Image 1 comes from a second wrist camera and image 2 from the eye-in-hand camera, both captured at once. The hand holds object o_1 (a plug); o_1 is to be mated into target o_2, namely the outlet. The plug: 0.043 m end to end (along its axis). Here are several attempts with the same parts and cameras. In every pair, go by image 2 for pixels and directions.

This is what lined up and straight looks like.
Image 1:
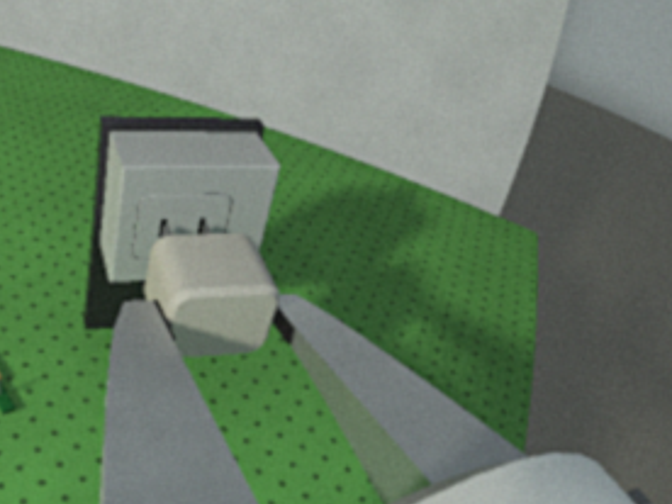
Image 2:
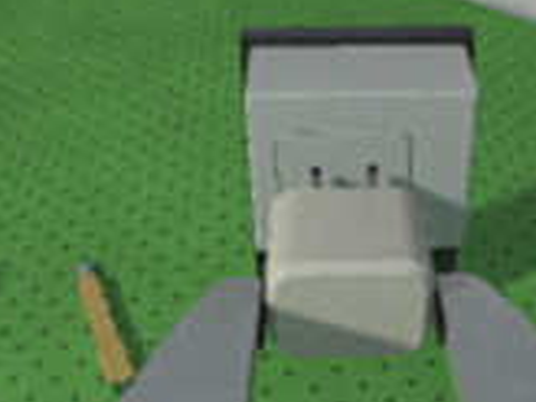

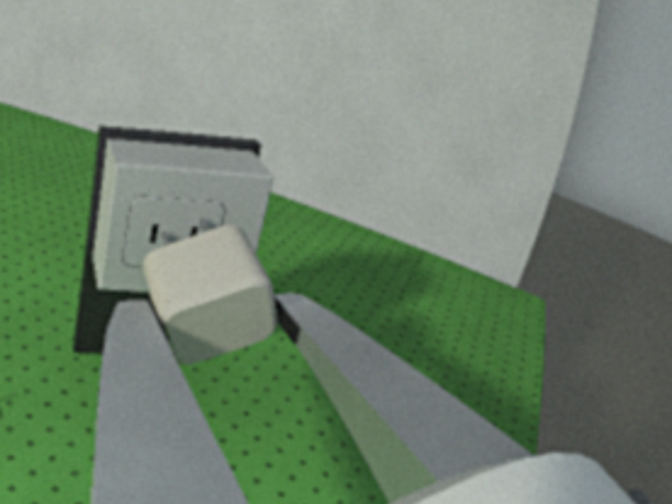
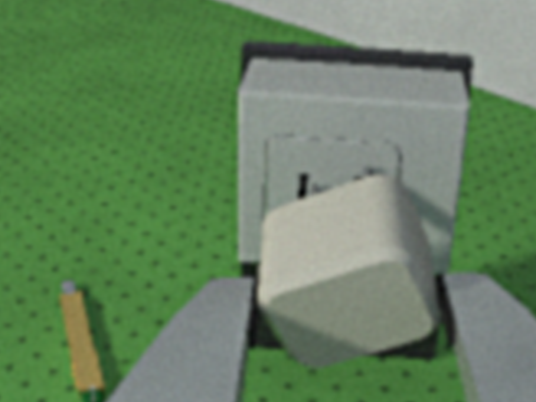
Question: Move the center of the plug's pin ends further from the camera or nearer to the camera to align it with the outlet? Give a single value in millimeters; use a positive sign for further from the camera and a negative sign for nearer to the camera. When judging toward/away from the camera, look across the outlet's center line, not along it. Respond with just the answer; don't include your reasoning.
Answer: 2
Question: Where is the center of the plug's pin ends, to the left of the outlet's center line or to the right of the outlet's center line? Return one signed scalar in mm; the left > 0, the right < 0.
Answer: -3
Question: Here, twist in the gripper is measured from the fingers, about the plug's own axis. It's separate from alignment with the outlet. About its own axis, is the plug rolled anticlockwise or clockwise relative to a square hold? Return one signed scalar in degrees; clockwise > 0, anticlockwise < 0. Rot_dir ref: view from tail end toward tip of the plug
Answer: -22
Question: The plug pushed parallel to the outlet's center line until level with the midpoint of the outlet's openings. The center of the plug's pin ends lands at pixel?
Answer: [344, 183]

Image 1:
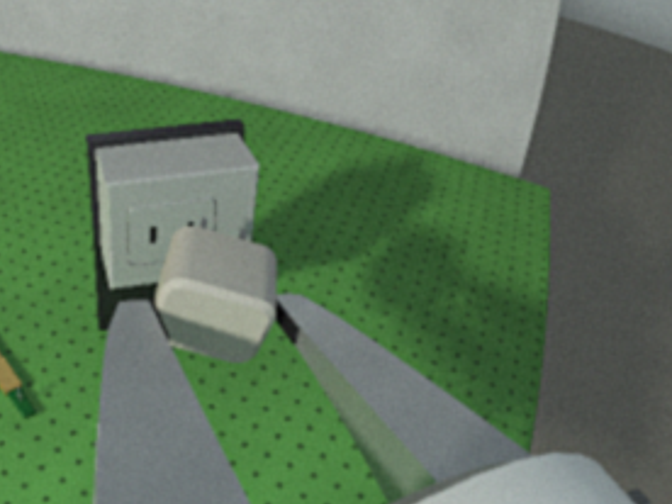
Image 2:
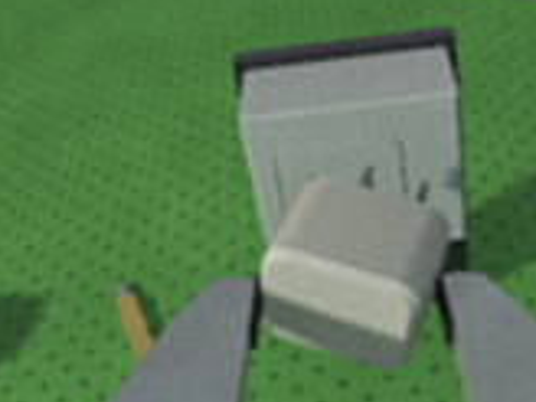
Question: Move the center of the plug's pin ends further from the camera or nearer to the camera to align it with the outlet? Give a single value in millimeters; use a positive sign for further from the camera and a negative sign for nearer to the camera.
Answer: 9
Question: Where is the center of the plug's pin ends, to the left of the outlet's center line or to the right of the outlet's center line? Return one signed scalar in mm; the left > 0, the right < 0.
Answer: -13
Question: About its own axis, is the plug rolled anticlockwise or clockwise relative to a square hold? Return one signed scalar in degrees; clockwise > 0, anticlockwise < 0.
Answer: 6
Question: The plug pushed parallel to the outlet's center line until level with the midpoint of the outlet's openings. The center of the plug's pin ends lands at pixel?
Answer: [392, 150]

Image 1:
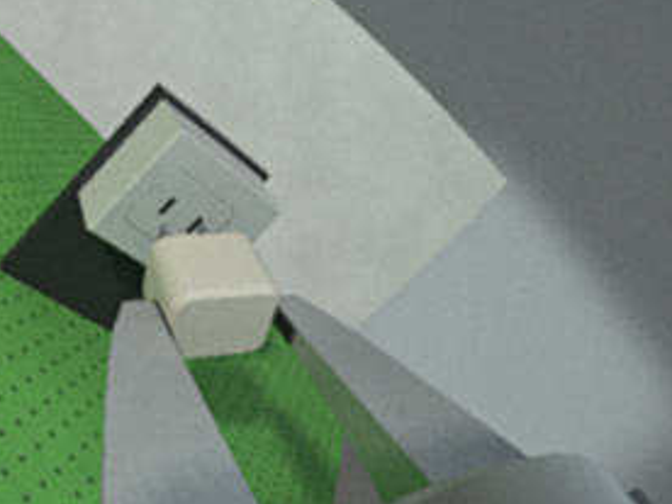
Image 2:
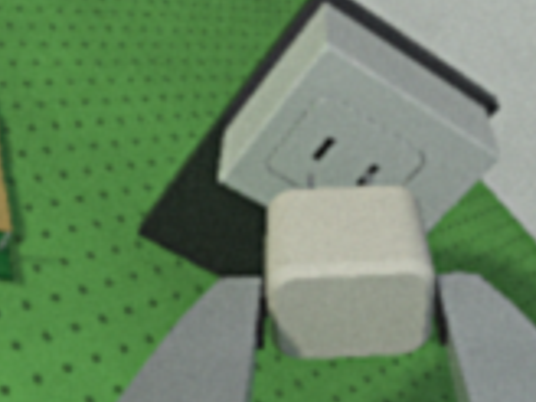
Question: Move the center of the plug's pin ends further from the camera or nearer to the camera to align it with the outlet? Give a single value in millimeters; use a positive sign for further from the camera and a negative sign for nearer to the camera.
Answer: -1
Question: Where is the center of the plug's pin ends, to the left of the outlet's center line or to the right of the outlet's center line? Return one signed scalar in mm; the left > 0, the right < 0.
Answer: 2
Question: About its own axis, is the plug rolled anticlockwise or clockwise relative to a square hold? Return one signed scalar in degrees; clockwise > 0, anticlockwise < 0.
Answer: 0
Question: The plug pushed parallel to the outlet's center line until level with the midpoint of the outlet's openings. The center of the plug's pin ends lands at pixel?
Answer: [337, 166]

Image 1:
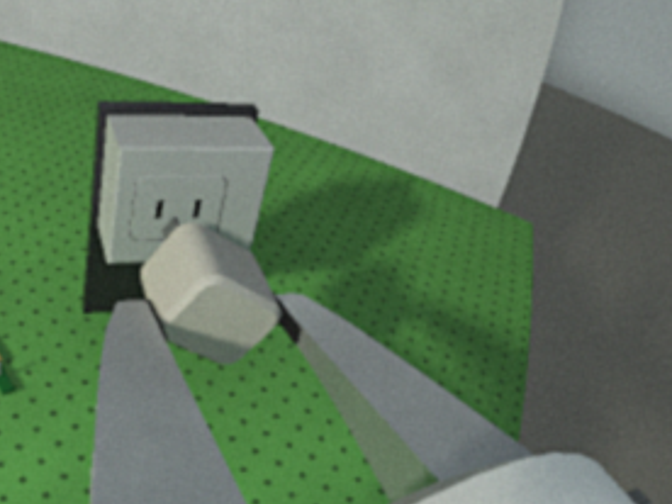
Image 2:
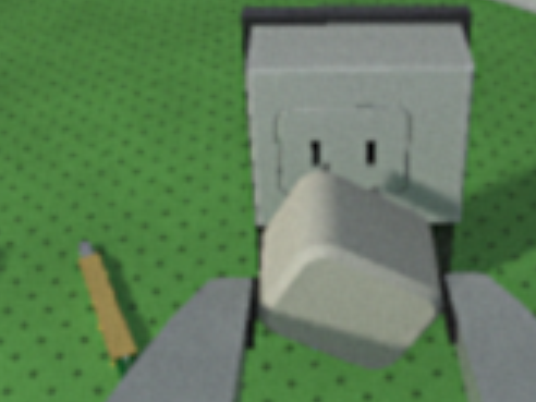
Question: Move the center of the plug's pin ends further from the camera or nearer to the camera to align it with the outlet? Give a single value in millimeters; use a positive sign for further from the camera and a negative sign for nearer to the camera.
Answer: -2
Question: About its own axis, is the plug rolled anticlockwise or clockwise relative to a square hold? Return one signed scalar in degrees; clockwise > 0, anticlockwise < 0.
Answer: 31
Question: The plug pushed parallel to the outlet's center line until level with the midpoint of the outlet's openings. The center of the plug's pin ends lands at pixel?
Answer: [343, 161]

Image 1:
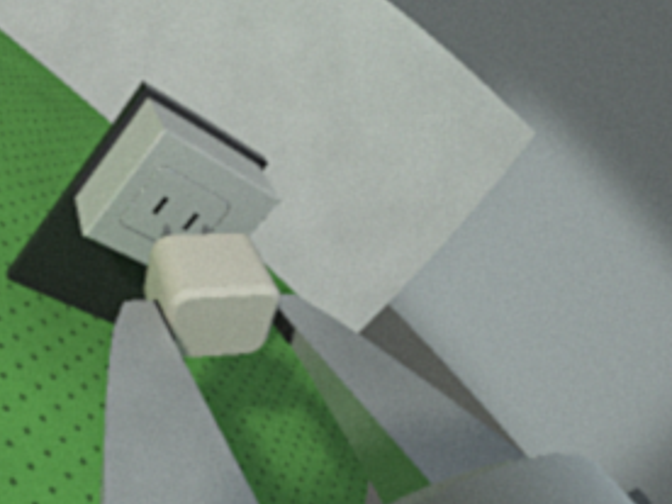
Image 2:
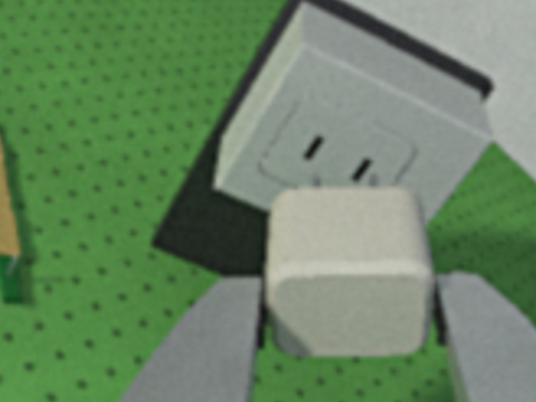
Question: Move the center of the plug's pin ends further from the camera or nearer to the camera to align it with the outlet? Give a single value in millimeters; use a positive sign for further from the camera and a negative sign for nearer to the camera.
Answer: -2
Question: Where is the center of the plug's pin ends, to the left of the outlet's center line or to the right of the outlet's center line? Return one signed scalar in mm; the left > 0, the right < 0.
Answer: -1
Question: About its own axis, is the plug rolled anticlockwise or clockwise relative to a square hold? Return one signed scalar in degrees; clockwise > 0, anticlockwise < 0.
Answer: 0
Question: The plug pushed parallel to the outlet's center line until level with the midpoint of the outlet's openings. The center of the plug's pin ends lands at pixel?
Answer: [343, 167]
